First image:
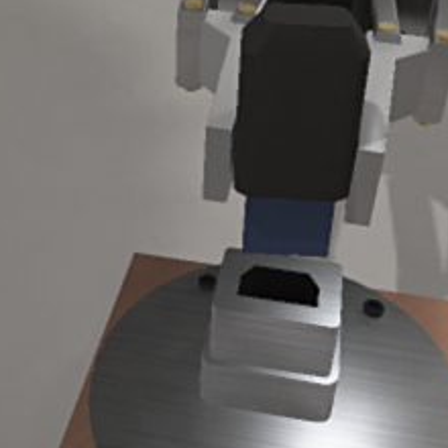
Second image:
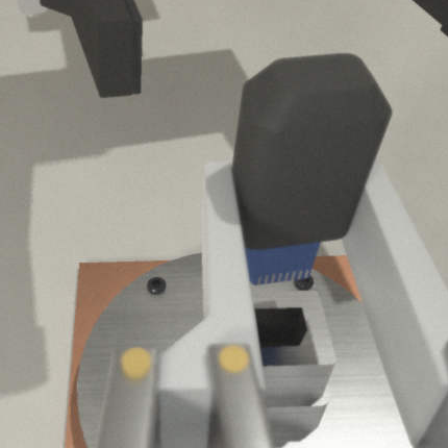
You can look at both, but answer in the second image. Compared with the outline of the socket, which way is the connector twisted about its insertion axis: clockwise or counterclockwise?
It's twisted counterclockwise.
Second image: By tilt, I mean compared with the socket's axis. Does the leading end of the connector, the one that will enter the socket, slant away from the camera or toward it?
away
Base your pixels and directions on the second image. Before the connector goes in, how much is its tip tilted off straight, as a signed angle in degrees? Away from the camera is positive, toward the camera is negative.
+2°
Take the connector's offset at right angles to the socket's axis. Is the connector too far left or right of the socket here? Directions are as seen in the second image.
left
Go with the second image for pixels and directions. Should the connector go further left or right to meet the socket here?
right
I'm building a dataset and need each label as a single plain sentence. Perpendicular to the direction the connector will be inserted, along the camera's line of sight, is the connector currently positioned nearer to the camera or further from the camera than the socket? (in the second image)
It is positioned further from the camera.
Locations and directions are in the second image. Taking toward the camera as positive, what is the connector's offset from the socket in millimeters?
-5 mm
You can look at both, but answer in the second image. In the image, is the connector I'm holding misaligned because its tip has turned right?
No
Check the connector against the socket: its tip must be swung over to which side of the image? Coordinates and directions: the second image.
Right
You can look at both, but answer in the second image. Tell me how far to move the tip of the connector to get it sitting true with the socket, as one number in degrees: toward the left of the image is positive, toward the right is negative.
-2°
